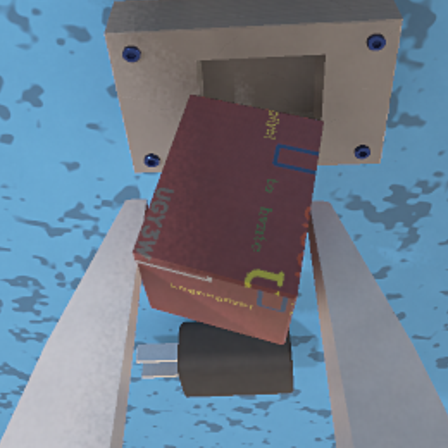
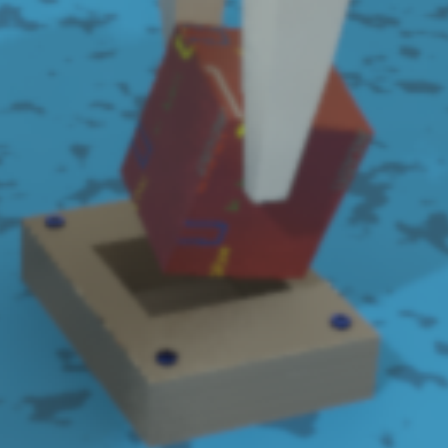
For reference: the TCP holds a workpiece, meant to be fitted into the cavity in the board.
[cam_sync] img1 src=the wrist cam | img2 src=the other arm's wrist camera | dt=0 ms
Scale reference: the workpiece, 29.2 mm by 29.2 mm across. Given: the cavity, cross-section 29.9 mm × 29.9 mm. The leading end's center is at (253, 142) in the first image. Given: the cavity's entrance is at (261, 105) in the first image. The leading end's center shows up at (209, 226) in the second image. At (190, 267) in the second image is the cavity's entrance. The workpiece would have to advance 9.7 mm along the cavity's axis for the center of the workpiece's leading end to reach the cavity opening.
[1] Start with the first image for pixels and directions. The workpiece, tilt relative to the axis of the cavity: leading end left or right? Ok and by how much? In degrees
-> 15.6 deg right

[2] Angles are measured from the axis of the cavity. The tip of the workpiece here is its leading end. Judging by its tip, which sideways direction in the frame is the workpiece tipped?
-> Right

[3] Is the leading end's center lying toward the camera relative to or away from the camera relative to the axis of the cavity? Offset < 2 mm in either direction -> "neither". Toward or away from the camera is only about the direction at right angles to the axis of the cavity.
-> Away

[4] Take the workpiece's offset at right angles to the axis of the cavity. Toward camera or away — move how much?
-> 2.4 mm toward the camera.

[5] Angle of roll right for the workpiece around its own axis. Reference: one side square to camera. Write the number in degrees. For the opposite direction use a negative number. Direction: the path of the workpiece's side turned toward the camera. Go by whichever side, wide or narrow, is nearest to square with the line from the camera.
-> -5.7

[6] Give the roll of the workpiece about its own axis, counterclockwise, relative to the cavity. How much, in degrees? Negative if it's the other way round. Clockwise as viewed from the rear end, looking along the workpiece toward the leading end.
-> -4.2

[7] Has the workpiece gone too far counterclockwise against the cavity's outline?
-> No

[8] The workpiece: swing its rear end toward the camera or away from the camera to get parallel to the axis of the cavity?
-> Toward

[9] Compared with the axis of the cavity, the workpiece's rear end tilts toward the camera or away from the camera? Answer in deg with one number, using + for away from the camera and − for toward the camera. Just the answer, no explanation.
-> 10.9
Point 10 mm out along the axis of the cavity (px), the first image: (264, 135)
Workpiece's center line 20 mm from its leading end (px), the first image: (233, 222)
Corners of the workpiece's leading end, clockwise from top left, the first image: (193, 94), (321, 120), (307, 184), (198, 160)
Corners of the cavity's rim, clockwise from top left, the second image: (89, 245), (226, 221), (294, 289), (150, 318)
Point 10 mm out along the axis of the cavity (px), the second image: (192, 221)
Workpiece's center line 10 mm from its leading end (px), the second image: (226, 186)
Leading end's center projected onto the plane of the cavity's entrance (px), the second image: (207, 270)
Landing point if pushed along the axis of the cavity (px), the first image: (251, 114)

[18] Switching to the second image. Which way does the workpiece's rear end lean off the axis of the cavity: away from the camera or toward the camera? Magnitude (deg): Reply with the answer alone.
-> 9.0 deg toward

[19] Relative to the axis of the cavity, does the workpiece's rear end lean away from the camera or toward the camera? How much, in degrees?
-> 9.0 deg toward
